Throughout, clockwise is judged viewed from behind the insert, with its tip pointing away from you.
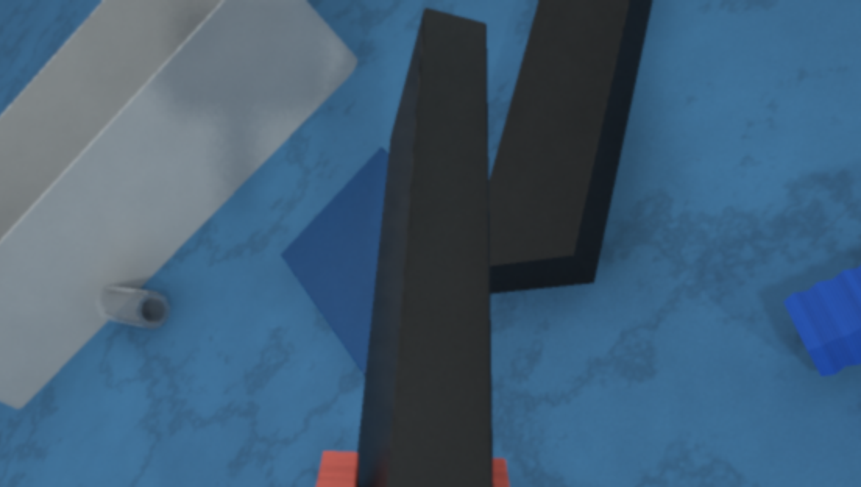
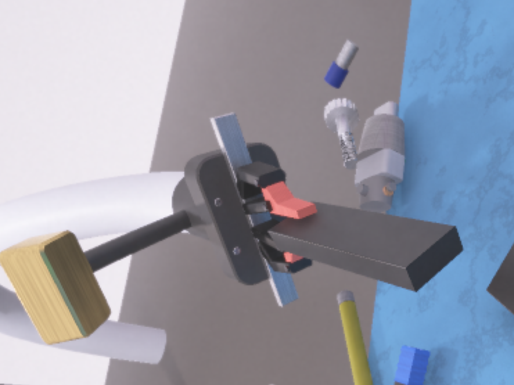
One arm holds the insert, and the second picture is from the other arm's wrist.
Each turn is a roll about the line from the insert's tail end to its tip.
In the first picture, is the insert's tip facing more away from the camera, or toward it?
Away

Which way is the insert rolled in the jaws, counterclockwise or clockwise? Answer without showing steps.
Clockwise

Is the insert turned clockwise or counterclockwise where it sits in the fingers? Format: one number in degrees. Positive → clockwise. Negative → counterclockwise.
11
